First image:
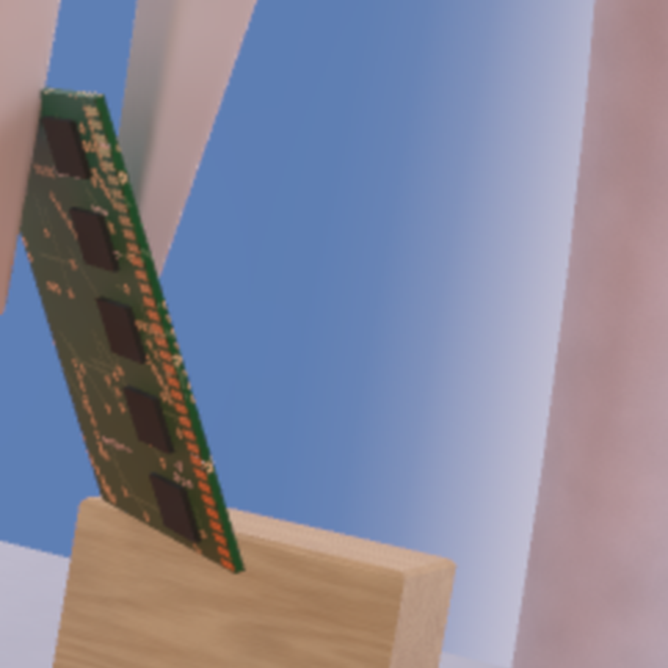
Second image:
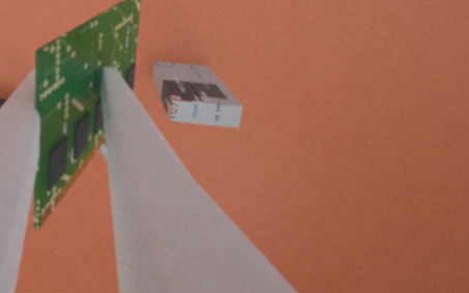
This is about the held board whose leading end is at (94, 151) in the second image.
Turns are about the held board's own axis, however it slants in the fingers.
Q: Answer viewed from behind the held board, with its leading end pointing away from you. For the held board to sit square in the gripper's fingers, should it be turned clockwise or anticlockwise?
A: anticlockwise
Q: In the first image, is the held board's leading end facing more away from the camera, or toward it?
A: toward
